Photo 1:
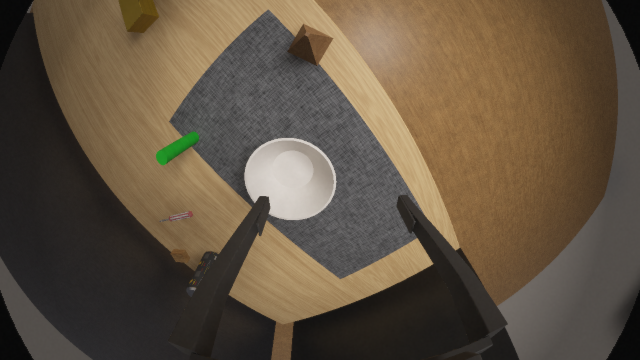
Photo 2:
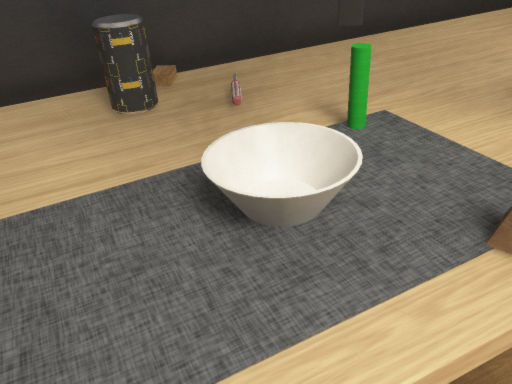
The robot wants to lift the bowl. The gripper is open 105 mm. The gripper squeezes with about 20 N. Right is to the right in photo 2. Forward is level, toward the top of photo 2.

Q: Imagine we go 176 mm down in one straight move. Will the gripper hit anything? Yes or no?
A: Yes
